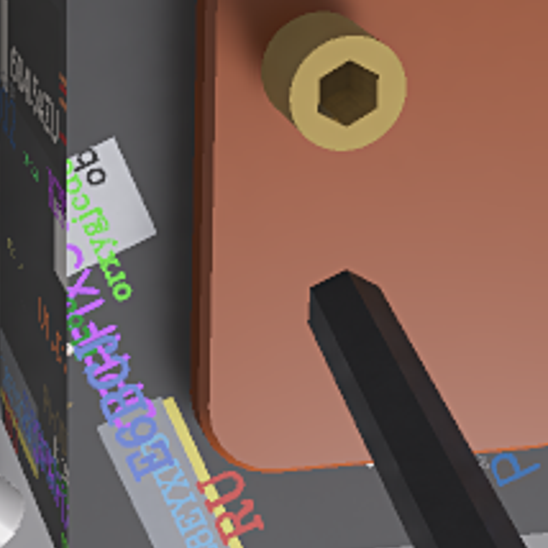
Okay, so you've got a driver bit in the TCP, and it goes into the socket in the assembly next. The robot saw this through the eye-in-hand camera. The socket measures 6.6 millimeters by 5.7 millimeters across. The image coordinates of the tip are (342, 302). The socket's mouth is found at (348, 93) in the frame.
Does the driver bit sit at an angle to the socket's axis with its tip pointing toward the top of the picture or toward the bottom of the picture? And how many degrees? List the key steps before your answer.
Tip at (342, 302)
20 mm back along its center line: (414, 443)
If it were straight, that would be at (452, 428)
The difference has a component of 13.7 px toward the bottom of the picture
At about 13.86 px/mm, that's 13.7 / 13.86 = 1.0 mm
Its back end leans asin(1.0 / 20) = 3° that way, so its tip points toward the top of the picture
Answer: 3 deg up

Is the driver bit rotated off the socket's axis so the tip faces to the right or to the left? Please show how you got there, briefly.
Tip at (342, 302)
20 mm back along its center line: (414, 443)
If it were straight, that would be at (452, 428)
The difference has a component of 35.6 px to the left
At about 14.63 px/mm, that's 35.6 / 14.63 = 2.4 mm
Its back end leans asin(2.4 / 20) = 7° that way, so its tip points to the right
Answer: right

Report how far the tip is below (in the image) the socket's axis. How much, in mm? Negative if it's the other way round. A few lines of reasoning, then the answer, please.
Tip at (342, 302), socket at (348, 93)
Gap along the axis ≈ 34.1 mm
Pushed straight in, it lands at (208, 150)
Its miss has a component of 51.1 px toward the bottom of the picture
Scale that way ≈ 10.3 px/mm
Offset = 51.1 / 10.3 = 5.0 mm
Answer: 5.0

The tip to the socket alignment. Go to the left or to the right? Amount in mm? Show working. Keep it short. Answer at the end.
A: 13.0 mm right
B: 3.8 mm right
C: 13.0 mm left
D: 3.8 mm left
Tip at (342, 302), socket at (348, 93)
Gap along the axis ≈ 34.1 mm
Pushed straight in, it lands at (208, 150)
Its miss has a component of 136.5 px to the left
Scale that way ≈ 10.49 px/mm
Offset = 136.5 / 10.49 = 13.0 mm
Answer: A
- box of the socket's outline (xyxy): [318, 61, 378, 125]
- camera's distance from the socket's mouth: 18.5 cm
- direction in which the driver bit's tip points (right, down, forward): [-0.01, -0.31, 0.95]
